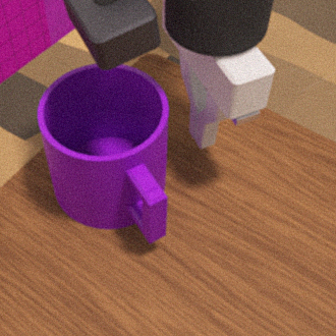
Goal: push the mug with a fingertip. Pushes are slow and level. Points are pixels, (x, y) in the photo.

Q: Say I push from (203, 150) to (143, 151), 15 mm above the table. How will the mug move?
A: It slides, and turns counterclockwise by about 10° (seen from above).
